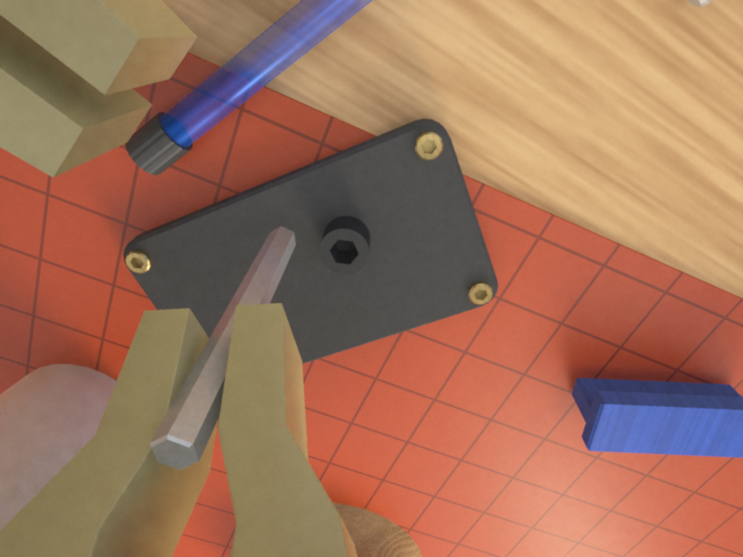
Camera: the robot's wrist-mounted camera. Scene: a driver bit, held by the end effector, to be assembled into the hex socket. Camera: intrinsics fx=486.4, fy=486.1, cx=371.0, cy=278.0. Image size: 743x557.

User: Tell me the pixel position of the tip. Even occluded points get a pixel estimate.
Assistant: (283, 237)

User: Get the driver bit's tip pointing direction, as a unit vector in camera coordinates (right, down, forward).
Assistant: [0.07, -0.51, 0.86]

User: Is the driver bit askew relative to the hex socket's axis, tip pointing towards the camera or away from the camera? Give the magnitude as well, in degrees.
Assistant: 4° towards

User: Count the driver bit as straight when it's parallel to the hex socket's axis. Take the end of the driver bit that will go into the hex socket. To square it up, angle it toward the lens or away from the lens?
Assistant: Away from the lens

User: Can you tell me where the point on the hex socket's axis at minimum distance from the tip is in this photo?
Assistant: (343, 257)

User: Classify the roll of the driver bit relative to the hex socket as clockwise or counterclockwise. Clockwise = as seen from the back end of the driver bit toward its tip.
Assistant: clockwise

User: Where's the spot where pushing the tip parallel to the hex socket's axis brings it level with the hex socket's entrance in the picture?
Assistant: (286, 232)

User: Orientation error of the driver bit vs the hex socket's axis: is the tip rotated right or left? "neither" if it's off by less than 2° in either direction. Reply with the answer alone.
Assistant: neither

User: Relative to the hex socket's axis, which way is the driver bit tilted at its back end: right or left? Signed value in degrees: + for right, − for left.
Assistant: -1

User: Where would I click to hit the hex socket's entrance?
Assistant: (344, 252)
